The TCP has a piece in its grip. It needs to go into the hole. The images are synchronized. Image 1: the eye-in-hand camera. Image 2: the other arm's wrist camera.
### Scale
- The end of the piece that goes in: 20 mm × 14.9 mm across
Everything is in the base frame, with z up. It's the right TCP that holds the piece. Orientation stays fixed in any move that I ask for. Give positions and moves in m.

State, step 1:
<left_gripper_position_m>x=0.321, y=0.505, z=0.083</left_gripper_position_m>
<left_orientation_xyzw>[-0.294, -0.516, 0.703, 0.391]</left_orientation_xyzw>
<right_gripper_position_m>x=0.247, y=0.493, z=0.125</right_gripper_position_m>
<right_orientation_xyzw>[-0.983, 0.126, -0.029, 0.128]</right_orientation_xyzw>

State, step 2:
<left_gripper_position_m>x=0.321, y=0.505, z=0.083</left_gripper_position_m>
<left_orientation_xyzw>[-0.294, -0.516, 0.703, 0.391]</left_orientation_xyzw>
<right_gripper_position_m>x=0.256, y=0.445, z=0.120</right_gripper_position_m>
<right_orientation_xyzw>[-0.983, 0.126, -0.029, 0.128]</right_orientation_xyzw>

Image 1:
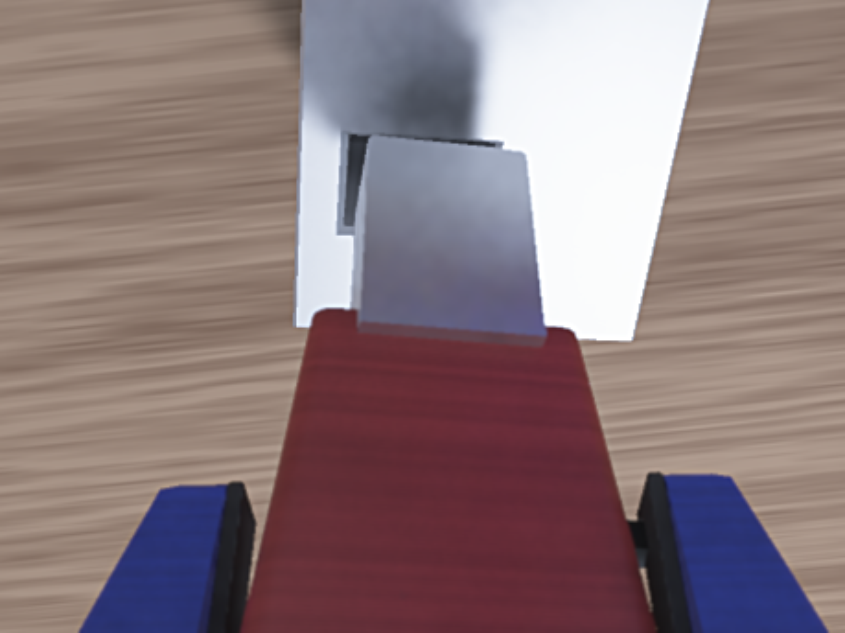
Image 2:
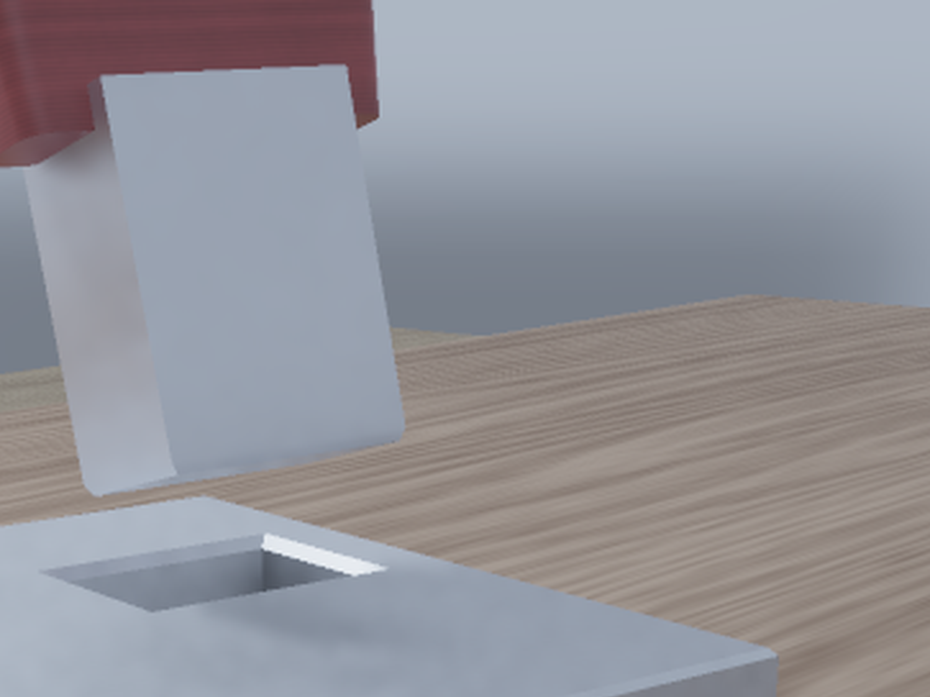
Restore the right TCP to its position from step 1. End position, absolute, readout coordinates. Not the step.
x=0.247, y=0.493, z=0.125
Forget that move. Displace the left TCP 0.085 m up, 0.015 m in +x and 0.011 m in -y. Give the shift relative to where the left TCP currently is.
x=0.015, y=-0.011, z=0.085
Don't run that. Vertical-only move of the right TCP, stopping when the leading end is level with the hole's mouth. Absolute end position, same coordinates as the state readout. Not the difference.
x=0.256, y=0.445, z=0.111
